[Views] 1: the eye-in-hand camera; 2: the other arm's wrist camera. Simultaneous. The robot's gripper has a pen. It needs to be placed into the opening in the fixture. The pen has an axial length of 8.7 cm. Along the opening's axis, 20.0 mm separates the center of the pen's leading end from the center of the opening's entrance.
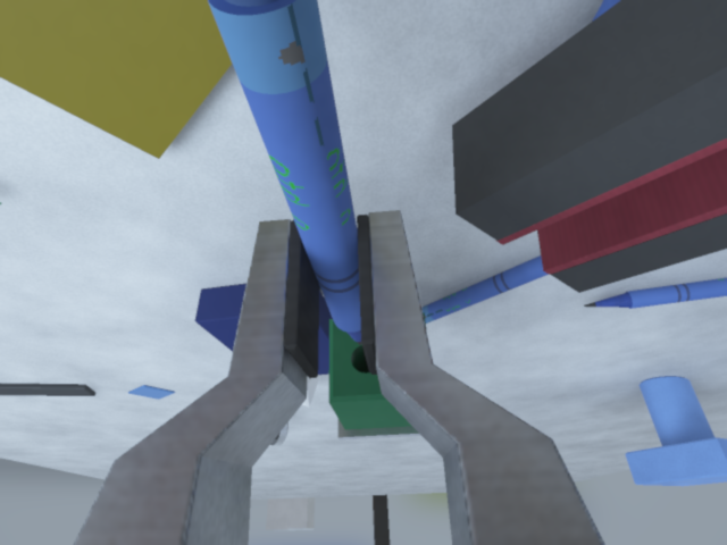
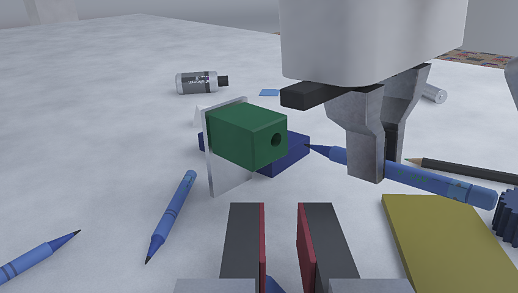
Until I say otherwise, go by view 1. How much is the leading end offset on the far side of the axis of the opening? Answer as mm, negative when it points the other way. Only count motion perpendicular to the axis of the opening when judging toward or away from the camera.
-3.6
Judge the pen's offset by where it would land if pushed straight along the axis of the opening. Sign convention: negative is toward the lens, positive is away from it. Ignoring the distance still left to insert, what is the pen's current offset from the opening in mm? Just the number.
-3.6
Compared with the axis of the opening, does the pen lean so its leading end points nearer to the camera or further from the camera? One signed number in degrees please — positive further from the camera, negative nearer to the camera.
+3
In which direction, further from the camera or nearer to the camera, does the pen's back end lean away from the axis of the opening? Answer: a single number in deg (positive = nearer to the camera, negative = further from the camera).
+3
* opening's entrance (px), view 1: x=365, y=358
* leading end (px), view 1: x=360, y=343
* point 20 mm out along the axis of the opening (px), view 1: x=359, y=329
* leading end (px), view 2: x=304, y=144
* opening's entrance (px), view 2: x=276, y=140
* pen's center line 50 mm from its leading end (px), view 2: x=397, y=172
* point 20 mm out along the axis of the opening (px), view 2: x=304, y=150
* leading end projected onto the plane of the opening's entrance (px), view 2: x=275, y=134
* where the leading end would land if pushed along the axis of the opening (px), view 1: x=367, y=371
